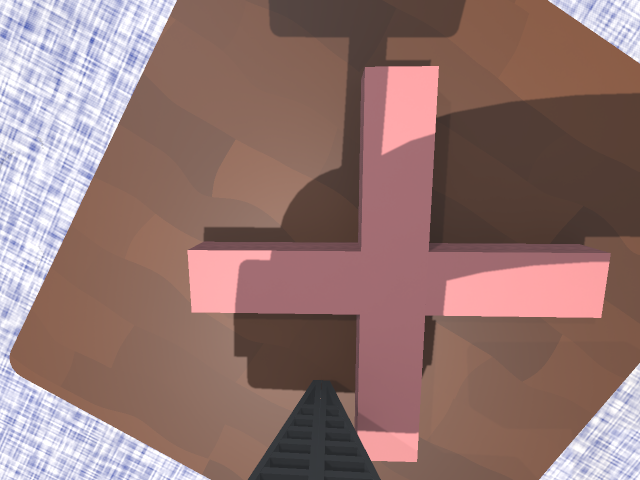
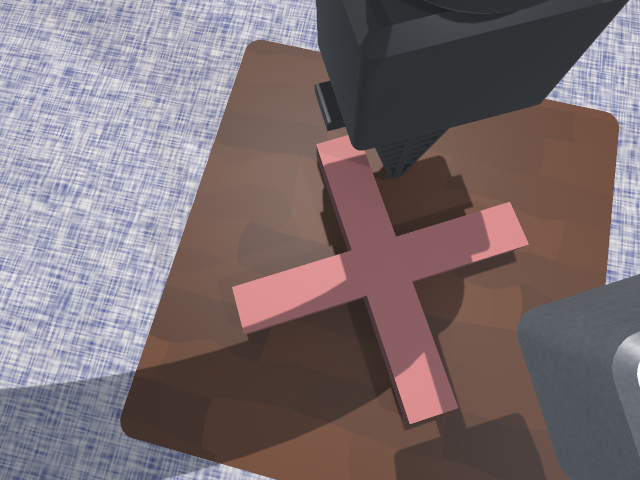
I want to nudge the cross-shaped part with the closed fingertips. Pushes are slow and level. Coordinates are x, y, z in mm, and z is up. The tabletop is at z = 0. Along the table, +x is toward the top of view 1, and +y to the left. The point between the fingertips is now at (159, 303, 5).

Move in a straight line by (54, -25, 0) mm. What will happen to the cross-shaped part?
It slides along with almost no turn.

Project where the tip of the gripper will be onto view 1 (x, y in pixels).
(377, 280)
